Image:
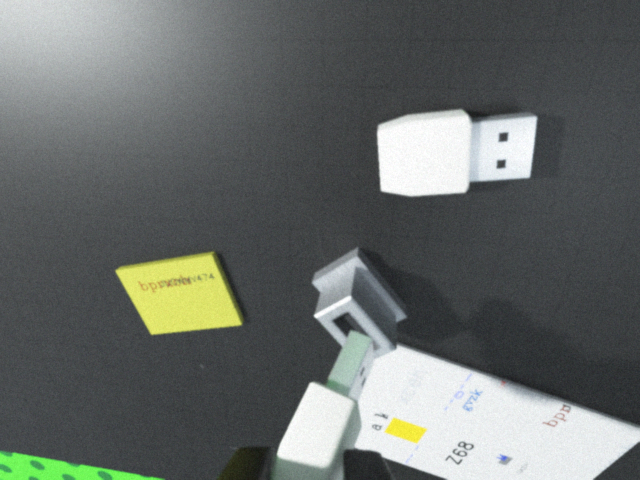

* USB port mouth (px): (355, 334)
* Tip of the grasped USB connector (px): (363, 346)
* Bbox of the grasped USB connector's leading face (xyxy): [350, 329, 374, 363]
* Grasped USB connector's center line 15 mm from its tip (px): (332, 419)
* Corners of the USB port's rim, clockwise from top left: (331, 320), (347, 311), (379, 347), (362, 355)
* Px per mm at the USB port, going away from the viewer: 3.4
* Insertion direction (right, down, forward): [0.16, -0.46, 0.87]
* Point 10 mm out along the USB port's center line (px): (351, 366)
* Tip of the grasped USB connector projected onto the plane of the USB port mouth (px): (365, 318)
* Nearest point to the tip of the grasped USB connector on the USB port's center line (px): (352, 363)

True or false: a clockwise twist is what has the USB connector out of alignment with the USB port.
True

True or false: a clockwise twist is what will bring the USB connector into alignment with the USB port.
False

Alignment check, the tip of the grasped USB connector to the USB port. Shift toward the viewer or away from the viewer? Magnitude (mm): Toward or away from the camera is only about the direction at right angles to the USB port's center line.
Away, 4.9 mm

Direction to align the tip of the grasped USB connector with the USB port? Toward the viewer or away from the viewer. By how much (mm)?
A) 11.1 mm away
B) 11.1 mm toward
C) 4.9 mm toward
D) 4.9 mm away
D

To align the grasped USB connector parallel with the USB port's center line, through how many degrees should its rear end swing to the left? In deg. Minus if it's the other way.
-17

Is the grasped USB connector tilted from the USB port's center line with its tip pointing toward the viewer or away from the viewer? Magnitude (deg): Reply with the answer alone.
Toward, 24°

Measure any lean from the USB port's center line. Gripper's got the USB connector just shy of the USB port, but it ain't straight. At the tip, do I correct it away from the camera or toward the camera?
Away
